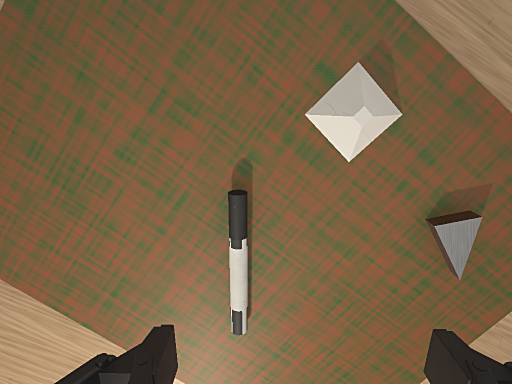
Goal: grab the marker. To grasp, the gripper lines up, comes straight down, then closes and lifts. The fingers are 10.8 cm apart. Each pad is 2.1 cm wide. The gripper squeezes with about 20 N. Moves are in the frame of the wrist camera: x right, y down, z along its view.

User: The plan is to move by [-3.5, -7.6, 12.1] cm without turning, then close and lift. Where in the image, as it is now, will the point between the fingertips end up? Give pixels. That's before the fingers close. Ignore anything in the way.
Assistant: [237, 181]

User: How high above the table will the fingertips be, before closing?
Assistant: 0.4 cm

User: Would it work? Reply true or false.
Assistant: true
